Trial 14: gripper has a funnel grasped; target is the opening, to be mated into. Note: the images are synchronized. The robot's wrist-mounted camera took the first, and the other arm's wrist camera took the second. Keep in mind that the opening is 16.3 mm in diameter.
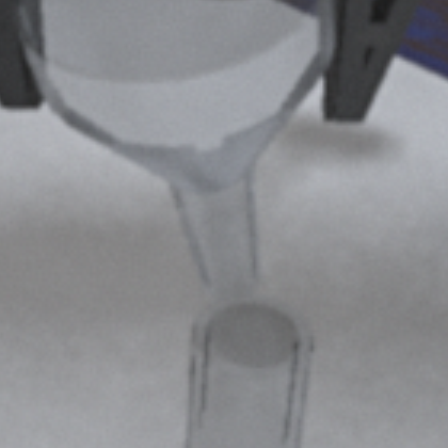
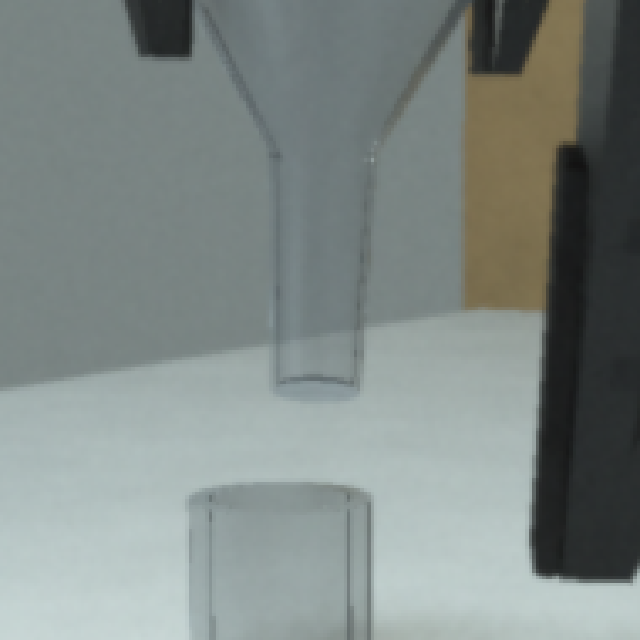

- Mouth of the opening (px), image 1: x=252, y=333
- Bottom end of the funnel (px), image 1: x=230, y=275
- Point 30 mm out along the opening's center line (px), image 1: x=266, y=183
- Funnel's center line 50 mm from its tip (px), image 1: x=186, y=50
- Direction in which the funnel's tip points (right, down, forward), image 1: [0.10, 0.74, 0.66]
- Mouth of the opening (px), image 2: x=280, y=497
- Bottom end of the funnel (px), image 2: x=315, y=392
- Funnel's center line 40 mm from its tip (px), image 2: x=325, y=67
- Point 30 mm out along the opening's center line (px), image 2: x=278, y=236
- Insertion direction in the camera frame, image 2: [0.00, 0.99, 0.15]
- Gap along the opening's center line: 12 mm
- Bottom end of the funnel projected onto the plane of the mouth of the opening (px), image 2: x=316, y=494
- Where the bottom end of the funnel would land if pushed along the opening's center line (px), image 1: x=226, y=332
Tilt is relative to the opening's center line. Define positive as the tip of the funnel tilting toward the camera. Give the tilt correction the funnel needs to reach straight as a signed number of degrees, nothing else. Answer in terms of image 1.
20
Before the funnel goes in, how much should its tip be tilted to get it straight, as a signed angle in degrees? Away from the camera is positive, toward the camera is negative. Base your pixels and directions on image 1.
-20°
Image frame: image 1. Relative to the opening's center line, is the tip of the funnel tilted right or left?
Right
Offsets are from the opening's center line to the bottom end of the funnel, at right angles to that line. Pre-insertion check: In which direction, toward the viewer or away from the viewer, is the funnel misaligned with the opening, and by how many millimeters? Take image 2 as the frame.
Away from the viewer, 2 mm
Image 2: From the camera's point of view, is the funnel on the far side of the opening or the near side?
The far side
